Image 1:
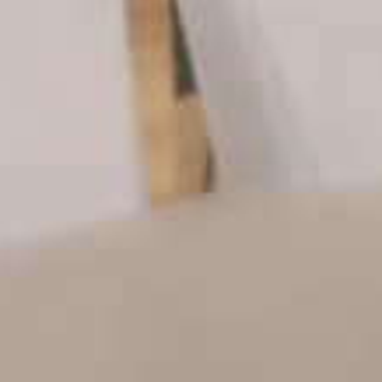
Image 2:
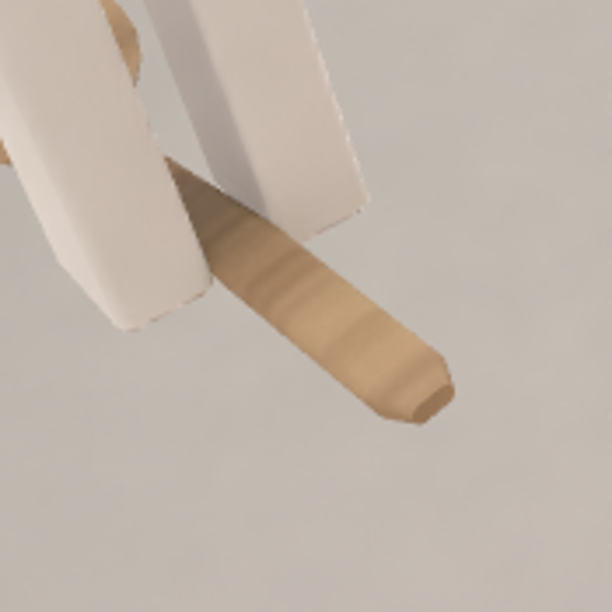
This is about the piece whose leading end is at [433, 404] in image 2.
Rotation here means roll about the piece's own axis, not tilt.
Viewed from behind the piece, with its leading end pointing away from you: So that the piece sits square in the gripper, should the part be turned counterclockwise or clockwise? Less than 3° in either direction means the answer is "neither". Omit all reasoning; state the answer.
Counterclockwise
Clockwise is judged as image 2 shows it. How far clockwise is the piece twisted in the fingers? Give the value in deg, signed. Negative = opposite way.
-10.2
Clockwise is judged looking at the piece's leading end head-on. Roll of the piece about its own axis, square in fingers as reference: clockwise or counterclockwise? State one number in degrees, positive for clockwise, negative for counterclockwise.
-10.2
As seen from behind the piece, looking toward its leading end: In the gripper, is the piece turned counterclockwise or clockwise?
Clockwise
